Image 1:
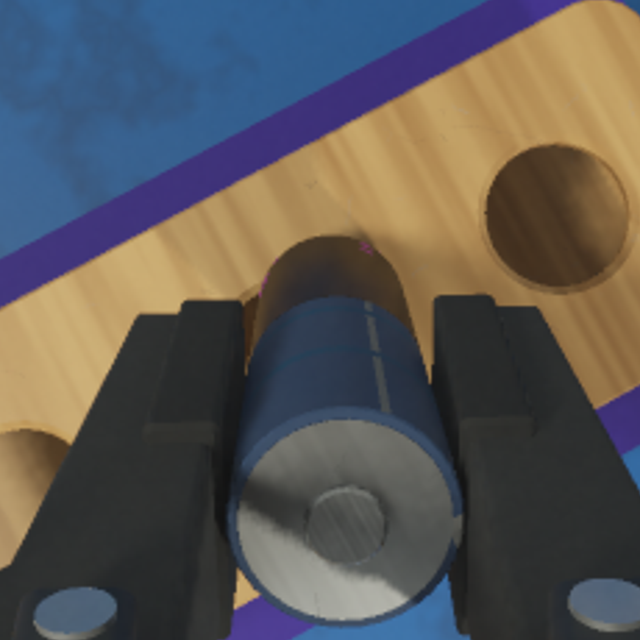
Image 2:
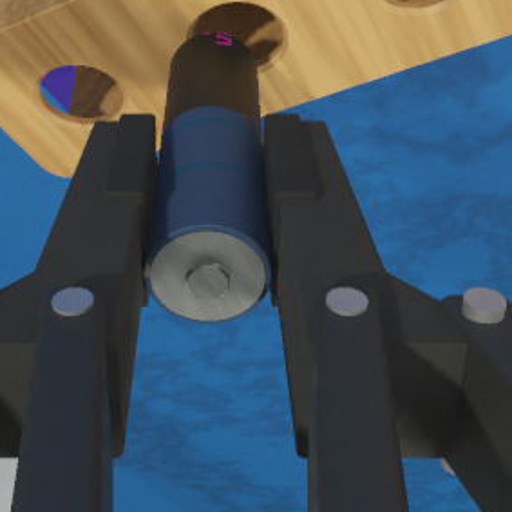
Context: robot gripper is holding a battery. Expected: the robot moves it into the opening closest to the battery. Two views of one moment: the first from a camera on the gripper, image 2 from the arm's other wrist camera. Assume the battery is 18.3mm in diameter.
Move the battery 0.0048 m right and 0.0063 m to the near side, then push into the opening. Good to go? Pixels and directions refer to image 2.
No. Tilt the battery's rear end 18 degrees to the far side, pivoting on its tip. Then make that move, and push it straight in.
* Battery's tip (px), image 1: [331, 305]
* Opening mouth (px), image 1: [294, 357]
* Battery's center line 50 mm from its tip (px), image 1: [341, 450]
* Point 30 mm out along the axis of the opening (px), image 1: [290, 352]
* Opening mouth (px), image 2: [237, 41]
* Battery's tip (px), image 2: [213, 72]
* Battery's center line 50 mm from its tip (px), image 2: [209, 215]
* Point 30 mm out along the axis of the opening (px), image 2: [237, 154]
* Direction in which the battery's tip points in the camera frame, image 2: [0.02, -0.52, 0.85]
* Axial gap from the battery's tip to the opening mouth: 0.0026 m
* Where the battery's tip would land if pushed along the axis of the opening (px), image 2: [213, 63]
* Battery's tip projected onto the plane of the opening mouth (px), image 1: [331, 307]
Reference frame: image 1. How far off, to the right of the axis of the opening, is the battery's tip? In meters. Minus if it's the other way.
0.0047
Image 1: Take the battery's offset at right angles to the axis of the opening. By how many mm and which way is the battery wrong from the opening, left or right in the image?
4.7 mm right
